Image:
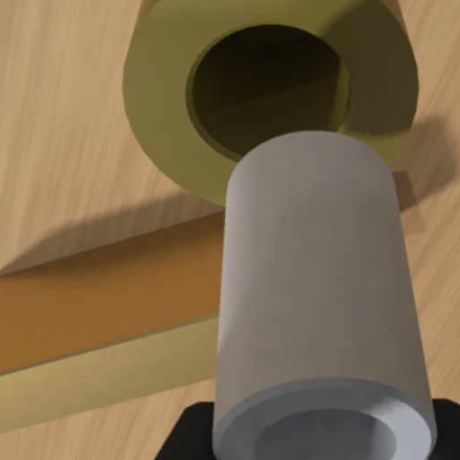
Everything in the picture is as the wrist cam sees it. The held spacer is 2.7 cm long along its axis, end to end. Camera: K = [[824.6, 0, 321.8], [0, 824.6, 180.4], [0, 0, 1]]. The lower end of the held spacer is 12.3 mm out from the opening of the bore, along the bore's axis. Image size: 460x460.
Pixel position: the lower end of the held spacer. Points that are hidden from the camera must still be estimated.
(311, 197)
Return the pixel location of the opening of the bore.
(272, 99)
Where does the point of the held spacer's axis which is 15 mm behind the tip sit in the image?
(318, 319)
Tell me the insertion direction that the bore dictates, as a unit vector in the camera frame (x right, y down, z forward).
[-0.05, -0.61, 0.79]
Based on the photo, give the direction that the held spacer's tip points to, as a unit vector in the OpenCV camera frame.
[-0.05, -0.66, 0.75]
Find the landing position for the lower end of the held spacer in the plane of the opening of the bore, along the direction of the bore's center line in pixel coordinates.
(306, 126)
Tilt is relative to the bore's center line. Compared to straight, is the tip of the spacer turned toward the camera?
Yes
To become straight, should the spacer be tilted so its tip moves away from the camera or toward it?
It should be tilted so its tip moves away from the camera.
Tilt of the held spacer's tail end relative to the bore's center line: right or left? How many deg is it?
0 degrees
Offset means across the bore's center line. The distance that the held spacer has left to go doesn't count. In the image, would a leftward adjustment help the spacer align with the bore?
Yes
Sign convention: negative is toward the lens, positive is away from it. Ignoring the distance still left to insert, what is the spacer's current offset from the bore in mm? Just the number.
3.6
